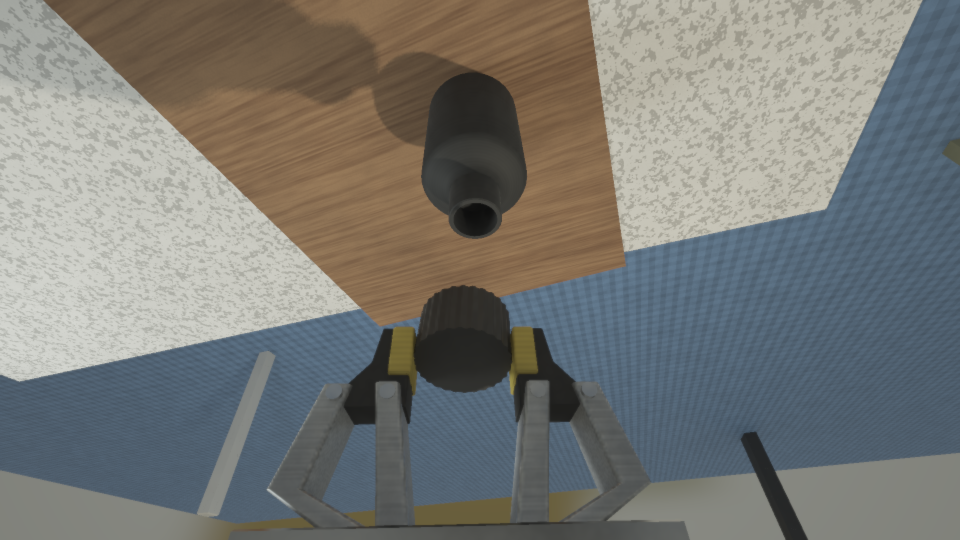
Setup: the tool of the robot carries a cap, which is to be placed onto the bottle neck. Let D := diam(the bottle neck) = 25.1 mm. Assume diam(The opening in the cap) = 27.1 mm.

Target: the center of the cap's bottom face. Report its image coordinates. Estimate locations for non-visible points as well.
(465, 319)

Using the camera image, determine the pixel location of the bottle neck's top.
(475, 220)

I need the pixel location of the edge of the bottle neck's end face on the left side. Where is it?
(449, 220)

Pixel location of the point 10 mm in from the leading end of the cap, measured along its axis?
(464, 339)

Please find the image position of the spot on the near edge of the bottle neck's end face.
(475, 199)

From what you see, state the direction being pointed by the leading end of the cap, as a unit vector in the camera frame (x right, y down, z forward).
[0.02, -0.60, 0.80]

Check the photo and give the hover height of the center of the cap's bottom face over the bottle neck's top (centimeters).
5.74

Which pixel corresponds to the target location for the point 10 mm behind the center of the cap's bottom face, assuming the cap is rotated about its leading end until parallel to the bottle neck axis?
(465, 343)

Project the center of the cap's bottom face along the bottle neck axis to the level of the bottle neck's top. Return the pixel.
(465, 215)

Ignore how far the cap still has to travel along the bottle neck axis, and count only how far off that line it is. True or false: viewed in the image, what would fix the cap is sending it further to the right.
True

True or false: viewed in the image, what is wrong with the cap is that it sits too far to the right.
False

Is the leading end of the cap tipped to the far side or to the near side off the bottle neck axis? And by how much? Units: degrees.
12° to the far side

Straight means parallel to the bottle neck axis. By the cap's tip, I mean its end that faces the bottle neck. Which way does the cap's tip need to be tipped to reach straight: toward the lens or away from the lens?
Toward the lens, by 12°.

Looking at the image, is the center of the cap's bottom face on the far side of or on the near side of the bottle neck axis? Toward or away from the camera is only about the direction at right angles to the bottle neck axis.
near side

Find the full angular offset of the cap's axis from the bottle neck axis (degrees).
12
